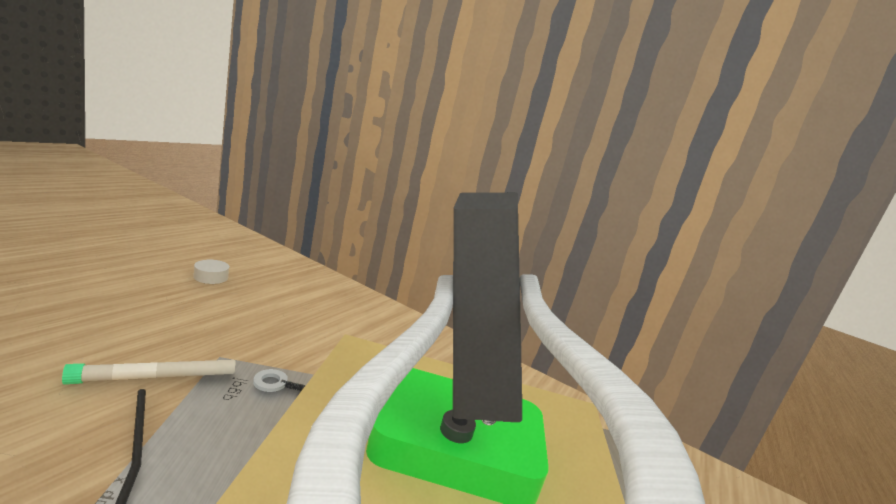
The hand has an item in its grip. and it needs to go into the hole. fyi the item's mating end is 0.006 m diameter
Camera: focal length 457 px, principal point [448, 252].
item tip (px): [489, 420]
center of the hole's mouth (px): [459, 420]
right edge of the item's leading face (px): [496, 421]
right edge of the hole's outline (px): [467, 422]
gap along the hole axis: 7.3 mm
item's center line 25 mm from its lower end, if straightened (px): [505, 368]
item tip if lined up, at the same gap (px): [463, 405]
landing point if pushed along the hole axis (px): [484, 434]
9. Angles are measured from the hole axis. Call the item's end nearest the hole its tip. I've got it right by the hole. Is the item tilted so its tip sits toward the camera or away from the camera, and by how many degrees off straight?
Tip away from the camera, 8°
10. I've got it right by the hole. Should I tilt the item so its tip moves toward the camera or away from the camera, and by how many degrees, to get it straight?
Tip toward the camera, 8°
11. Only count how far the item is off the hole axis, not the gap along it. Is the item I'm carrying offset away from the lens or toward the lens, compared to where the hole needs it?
It's offset toward the lens.
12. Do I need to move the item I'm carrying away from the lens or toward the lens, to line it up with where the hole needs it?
I need to move it away from the lens.
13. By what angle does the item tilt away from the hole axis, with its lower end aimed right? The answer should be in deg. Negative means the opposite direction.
14
